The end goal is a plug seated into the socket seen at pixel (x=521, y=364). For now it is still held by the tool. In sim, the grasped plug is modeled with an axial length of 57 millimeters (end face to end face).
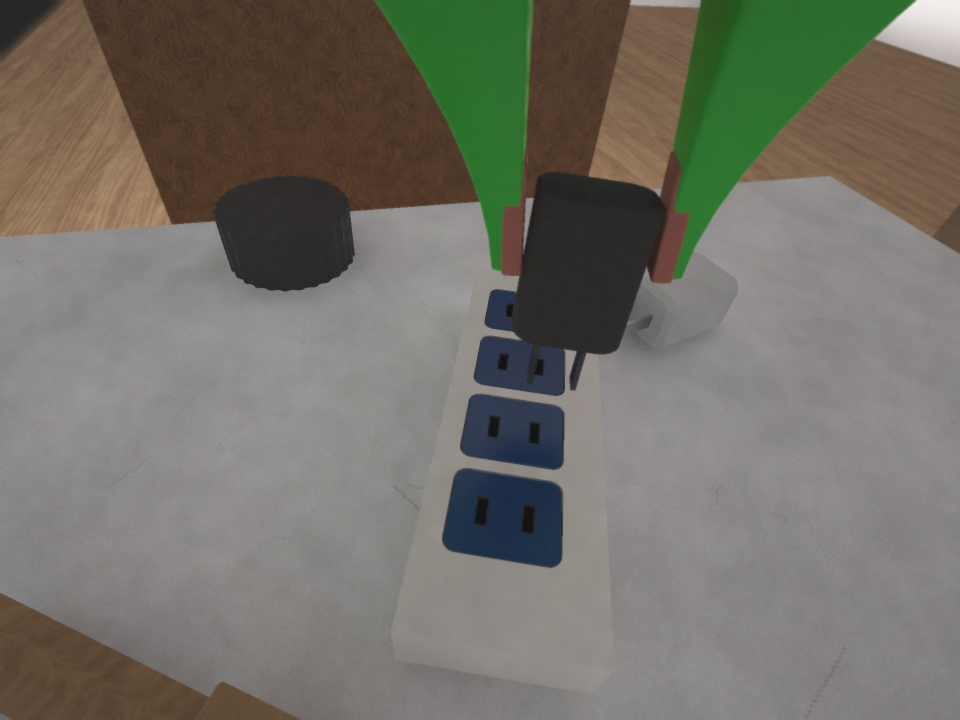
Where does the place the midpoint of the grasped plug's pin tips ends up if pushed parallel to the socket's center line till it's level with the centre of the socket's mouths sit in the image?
(541, 415)
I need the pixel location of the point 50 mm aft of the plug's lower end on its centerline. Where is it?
(593, 217)
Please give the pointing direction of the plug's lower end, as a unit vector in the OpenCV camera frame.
[-0.12, 0.81, 0.58]
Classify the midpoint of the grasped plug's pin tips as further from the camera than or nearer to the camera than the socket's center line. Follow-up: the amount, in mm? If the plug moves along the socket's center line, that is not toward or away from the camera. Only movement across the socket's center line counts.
nearer, 20.6 mm
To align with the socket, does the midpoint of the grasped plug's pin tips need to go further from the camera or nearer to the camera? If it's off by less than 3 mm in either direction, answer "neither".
further
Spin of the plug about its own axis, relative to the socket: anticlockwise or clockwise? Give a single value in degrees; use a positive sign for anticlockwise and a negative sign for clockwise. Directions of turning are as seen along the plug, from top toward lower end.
1
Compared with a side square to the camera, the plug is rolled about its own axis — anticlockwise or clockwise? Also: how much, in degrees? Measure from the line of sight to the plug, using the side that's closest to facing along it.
anticlockwise, 10 degrees
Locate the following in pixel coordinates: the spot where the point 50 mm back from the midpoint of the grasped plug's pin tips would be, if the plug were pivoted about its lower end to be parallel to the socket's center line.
(590, 232)
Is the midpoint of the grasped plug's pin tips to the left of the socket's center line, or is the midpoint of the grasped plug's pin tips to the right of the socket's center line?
right
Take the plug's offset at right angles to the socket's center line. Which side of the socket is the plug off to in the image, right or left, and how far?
Right, 10.5 mm
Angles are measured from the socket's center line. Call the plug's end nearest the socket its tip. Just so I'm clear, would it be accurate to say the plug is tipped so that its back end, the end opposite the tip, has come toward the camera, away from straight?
No
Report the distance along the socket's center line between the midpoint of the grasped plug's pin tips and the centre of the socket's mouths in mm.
16.0 mm
